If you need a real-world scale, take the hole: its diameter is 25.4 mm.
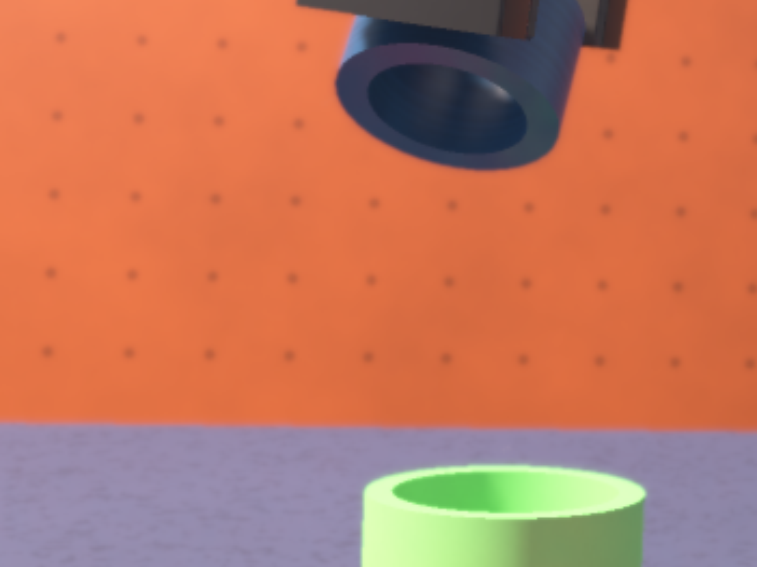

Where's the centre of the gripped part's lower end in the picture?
[447, 110]
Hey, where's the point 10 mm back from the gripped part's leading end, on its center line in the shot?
[468, 36]
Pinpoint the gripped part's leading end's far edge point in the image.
[434, 163]
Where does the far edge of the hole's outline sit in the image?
[505, 470]
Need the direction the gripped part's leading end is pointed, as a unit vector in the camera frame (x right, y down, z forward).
[-0.14, 0.82, -0.55]
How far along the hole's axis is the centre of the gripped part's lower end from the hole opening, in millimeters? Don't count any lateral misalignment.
42.7 mm
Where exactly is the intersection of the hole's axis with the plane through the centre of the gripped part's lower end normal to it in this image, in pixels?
[520, 112]
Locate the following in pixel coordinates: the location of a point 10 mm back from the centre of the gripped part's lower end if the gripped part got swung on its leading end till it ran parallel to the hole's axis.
[450, 19]
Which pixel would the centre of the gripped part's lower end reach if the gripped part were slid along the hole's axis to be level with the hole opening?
[432, 500]
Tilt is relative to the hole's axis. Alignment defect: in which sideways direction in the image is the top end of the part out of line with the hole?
Right
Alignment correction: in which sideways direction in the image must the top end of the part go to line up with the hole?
Left
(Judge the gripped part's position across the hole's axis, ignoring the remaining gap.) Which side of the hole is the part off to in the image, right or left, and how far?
Left, 8.1 mm
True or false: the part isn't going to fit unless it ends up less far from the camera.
False
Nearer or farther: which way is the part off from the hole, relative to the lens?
Nearer
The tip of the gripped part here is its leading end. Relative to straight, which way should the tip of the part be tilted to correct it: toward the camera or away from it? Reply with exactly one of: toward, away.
away
